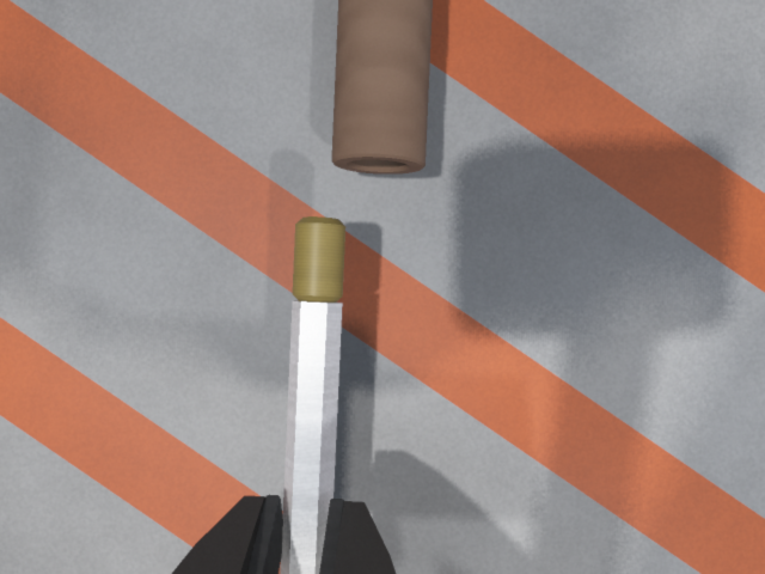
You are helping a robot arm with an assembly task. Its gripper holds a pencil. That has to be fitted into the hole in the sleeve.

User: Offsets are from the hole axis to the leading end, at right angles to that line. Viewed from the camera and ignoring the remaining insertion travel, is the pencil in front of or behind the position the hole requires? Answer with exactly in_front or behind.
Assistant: in_front
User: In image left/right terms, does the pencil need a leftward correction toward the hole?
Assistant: No
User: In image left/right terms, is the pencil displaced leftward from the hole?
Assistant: Yes
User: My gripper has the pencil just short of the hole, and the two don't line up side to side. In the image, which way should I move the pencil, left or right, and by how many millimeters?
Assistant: Right, 8 mm
